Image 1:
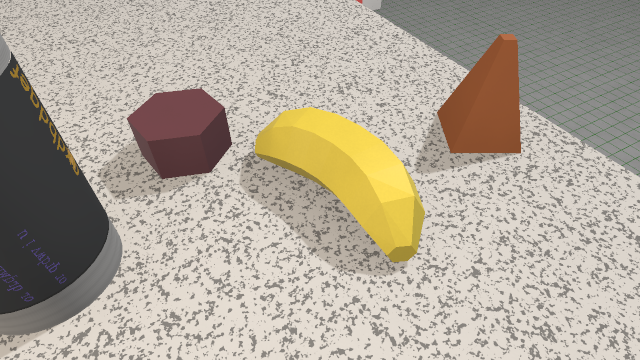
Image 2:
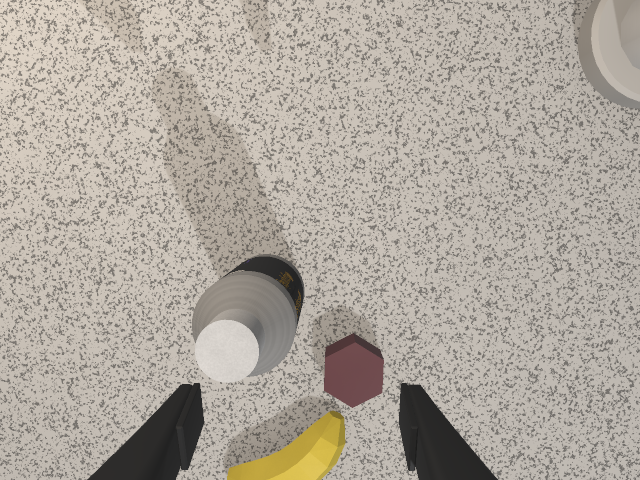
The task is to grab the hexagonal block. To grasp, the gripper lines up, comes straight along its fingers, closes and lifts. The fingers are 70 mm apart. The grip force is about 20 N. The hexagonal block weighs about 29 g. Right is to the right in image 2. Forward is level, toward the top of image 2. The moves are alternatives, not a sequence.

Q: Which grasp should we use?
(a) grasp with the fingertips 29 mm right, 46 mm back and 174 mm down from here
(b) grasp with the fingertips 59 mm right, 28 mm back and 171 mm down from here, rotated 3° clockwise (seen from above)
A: (a)

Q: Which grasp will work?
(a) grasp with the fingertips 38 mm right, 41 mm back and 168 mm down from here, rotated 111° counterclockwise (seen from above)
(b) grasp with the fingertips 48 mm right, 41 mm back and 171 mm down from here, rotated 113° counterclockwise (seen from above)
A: (a)

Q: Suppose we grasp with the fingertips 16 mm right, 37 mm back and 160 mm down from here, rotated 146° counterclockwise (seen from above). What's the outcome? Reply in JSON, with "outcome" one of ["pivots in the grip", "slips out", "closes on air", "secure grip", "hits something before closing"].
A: {"outcome": "hits something before closing"}

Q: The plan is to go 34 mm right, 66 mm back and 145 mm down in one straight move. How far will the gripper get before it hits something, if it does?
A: All the way

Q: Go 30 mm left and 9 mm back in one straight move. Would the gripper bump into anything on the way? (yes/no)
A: no

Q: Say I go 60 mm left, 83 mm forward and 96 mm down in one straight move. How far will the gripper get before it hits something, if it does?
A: All the way
